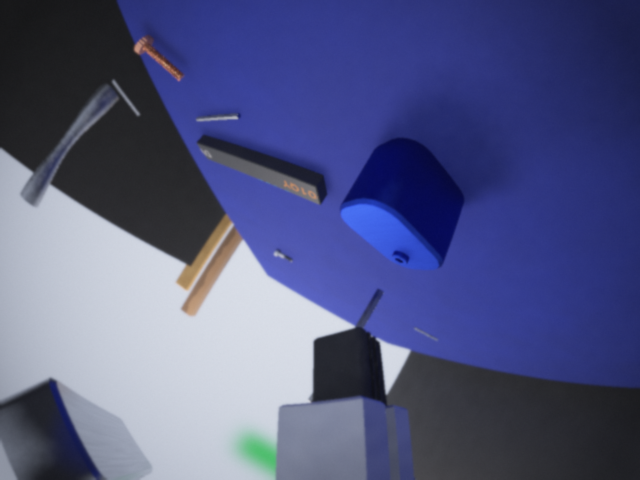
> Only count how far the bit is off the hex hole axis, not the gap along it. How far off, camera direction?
2.0 mm too close to the camera.

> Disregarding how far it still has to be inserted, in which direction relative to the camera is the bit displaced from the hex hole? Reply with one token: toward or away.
toward

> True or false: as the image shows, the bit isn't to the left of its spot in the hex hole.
False

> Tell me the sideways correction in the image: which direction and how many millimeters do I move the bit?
Right, 1.4 mm

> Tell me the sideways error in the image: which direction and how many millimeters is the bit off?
Left, 1.4 mm

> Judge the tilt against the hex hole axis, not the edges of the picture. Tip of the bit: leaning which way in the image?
Right

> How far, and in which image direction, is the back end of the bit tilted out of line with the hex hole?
2.5° to the left
